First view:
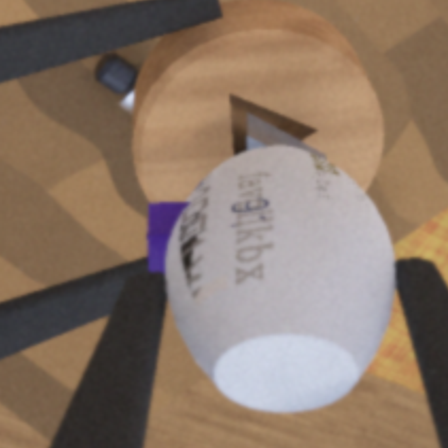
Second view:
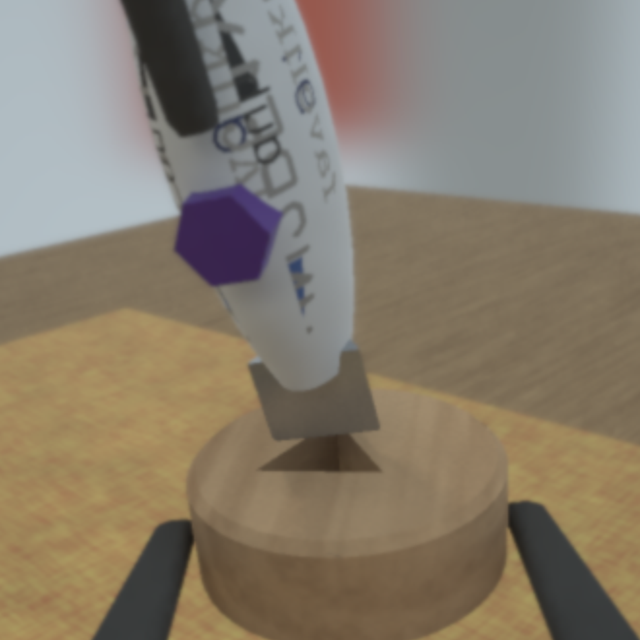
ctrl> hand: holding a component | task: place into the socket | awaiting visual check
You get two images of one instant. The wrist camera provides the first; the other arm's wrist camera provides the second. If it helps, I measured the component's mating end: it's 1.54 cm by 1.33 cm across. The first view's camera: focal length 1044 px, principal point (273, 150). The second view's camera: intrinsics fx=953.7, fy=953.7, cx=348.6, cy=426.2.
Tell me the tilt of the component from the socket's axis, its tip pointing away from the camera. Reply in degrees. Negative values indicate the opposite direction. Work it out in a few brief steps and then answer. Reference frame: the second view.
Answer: If it were straight, the component would be seen about 63° from end-on
It's seen about 60° from end-on
Its tail end leans 63 - 60 = 3° nearer to the camera, so its tip points further from the camera
So: 3
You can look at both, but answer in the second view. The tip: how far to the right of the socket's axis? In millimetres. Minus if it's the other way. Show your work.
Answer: Tip at (332, 418), socket at (324, 452)
Gap along the axis ≈ 4.6 mm
Pushed straight in, it lands at (335, 447)
Its miss has a component of 10.7 px to the right
Scale that way ≈ 7.09 px/mm
Offset = 10.7 / 7.09 = 1.5 mm
So: 1.5
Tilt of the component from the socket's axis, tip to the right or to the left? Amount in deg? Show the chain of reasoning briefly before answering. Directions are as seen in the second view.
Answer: Tip at (332, 418)
50 mm back along its center line: (223, 50)
If it were straight, that would be at (301, 33)
The difference has a component of 78.2 px to the left
At about 8.81 px/mm, that's 78.2 / 8.81 = 8.9 mm
Its tail end leans asin(8.9 / 50) = 10° that way, so its tip points to the right
So: 10 deg right
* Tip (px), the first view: (274, 153)
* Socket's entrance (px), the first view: (261, 135)
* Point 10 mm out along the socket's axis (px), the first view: (268, 163)
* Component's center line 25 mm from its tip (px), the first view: (277, 210)
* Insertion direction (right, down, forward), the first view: [-0.12, -0.48, 0.87]
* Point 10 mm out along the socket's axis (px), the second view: (319, 388)
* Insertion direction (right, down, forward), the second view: [0.06, 0.88, 0.47]
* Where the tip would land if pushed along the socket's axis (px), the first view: (270, 140)
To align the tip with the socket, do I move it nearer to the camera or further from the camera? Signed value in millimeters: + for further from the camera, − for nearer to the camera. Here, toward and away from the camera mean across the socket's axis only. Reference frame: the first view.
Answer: -1.5
